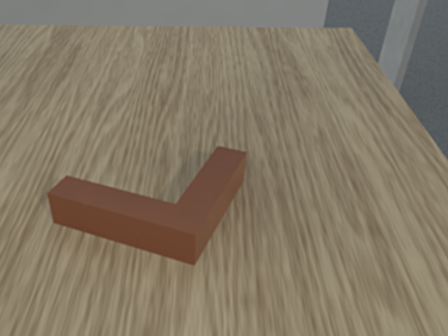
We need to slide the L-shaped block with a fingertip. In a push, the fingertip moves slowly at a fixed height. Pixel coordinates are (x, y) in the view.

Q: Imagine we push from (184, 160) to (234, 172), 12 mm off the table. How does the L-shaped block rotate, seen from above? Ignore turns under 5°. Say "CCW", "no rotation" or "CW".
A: CW
